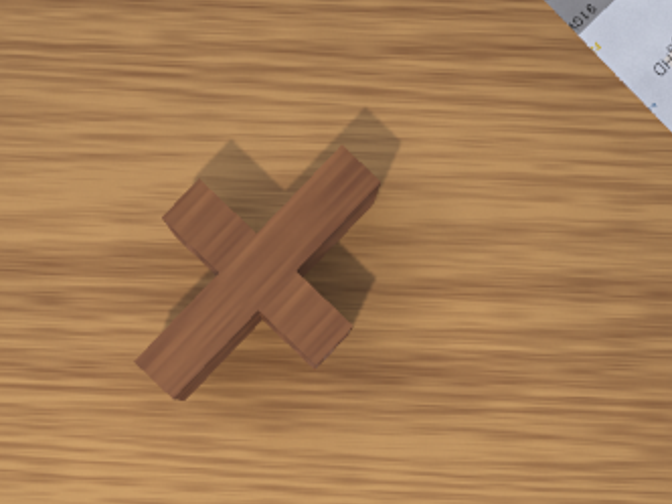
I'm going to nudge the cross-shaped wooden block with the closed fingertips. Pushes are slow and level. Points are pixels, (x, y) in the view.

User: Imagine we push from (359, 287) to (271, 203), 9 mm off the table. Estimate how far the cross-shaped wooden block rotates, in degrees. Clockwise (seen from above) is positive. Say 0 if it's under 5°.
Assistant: -35
